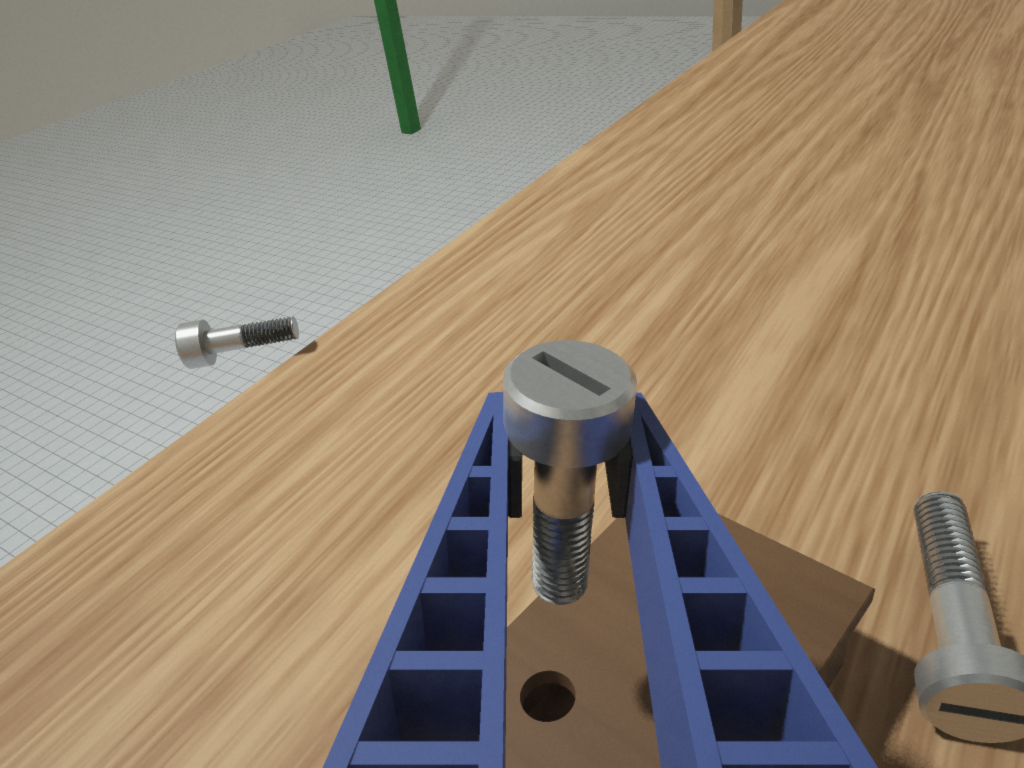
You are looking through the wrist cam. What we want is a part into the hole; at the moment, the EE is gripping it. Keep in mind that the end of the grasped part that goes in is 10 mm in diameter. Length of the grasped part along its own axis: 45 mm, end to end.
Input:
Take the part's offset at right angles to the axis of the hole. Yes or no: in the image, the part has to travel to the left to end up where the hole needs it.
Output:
Yes

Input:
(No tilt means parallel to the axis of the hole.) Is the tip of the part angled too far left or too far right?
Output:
Too far left

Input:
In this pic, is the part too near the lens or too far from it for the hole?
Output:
Too far

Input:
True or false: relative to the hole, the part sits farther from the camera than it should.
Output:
True

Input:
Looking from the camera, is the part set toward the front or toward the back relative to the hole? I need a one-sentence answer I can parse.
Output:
It is set toward the back.
